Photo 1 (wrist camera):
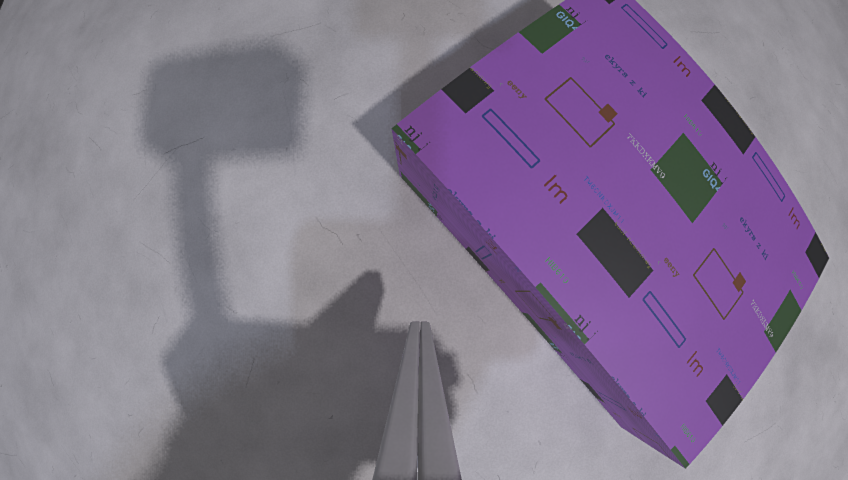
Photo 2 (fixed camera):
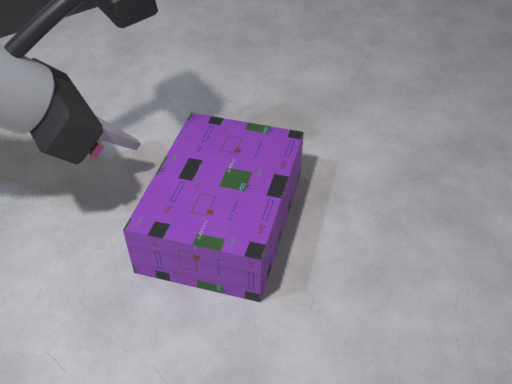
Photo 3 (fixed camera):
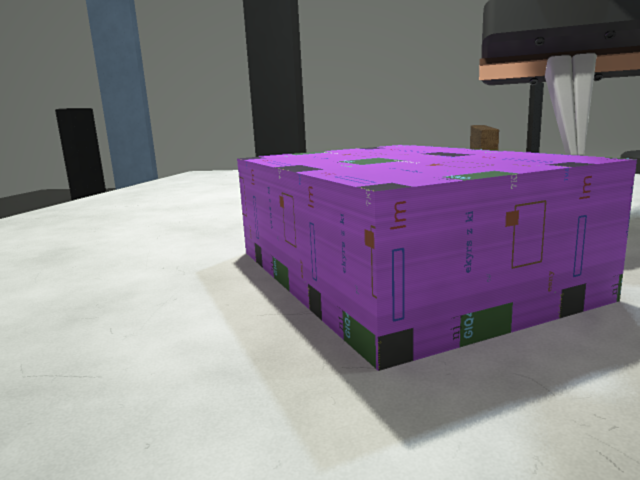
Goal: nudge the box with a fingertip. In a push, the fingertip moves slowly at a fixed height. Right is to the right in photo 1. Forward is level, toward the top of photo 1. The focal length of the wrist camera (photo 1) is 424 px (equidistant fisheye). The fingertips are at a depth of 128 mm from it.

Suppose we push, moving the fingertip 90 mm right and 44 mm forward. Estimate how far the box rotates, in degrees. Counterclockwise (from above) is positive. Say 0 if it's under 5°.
0
